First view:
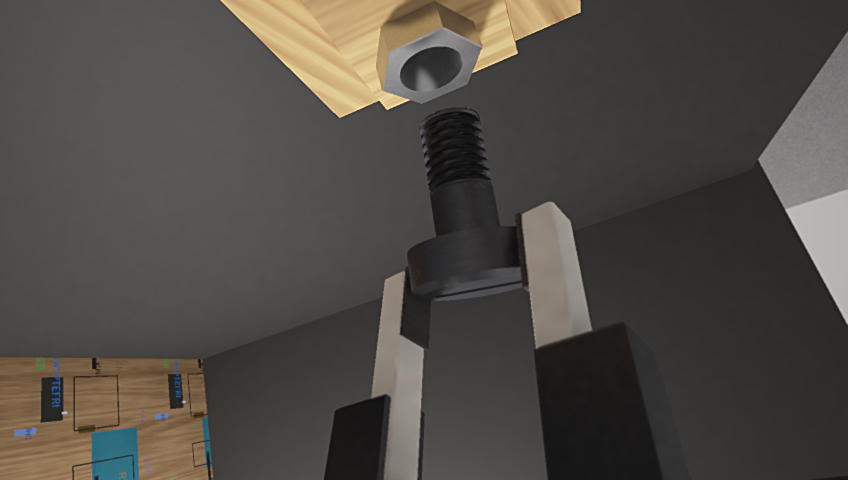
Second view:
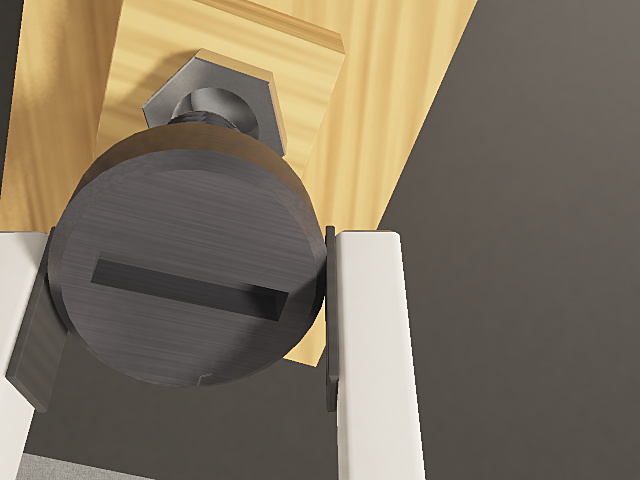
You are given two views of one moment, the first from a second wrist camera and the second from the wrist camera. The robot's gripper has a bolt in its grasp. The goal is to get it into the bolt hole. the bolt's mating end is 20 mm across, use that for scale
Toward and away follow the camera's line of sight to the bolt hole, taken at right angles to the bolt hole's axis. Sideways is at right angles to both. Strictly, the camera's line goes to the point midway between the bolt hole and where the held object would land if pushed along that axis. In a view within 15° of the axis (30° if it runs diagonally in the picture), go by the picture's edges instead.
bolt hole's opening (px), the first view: (431, 70)
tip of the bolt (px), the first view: (449, 121)
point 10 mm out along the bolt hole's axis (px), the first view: (439, 95)
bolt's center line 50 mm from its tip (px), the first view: (475, 276)
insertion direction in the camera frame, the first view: [-0.24, -0.91, 0.33]
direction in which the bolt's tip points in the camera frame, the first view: [-0.14, -0.96, 0.25]
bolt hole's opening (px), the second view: (214, 131)
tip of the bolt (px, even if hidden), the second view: (201, 154)
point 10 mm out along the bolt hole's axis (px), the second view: (208, 145)
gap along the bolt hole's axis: 19.9 mm
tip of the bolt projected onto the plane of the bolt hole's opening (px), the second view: (214, 126)
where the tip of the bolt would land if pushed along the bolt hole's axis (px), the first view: (433, 71)
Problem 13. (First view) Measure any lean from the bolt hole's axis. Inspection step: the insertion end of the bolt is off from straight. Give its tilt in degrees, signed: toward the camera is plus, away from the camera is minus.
3.7°
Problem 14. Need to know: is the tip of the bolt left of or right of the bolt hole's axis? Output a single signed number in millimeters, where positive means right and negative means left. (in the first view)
0.7
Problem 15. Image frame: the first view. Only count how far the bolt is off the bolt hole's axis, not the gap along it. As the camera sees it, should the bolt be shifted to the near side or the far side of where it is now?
the near side
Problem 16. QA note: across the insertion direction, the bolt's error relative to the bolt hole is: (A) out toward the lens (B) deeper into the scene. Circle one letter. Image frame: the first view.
B
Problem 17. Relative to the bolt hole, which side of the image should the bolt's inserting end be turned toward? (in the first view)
Left
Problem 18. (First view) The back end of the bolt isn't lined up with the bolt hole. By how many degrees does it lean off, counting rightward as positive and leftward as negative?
-6.8°
